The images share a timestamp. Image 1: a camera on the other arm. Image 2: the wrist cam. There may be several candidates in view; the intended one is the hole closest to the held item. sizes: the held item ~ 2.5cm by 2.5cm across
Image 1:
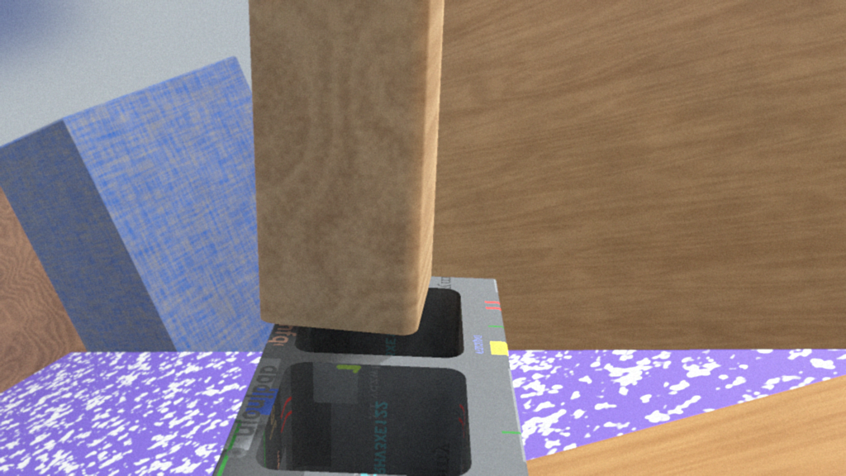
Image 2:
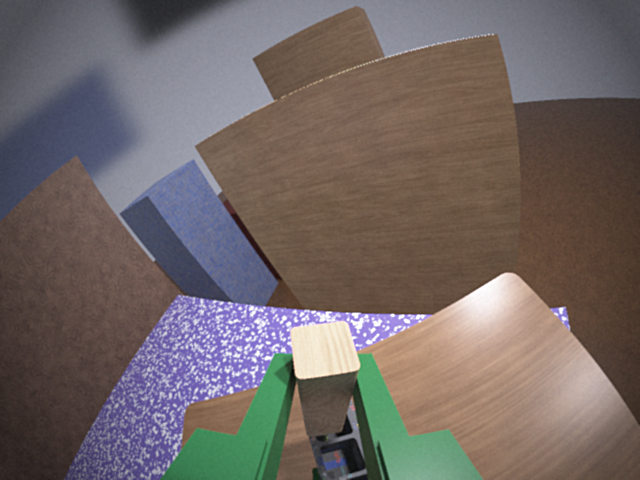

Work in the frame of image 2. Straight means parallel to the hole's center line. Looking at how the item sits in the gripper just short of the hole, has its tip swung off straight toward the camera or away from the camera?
Its tip has swung 2° away from the camera.
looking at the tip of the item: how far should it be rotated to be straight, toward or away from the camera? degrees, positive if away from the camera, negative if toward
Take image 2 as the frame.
-2°
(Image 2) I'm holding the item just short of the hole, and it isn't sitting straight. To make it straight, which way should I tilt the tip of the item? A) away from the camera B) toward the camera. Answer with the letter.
B
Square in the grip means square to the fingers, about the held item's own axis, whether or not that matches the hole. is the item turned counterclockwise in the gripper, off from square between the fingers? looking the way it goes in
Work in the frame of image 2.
yes
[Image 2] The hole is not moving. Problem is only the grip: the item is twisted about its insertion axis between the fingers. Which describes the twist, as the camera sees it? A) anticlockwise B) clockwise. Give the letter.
A
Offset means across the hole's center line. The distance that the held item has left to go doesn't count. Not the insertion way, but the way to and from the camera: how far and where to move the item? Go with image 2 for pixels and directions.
1.8 mm closer to the camera
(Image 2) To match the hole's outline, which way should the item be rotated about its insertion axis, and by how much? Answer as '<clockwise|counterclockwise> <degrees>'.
counterclockwise 5
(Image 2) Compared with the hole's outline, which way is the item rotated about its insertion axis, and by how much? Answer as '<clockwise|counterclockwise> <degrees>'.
clockwise 5
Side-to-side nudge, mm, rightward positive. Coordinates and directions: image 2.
6.6 mm
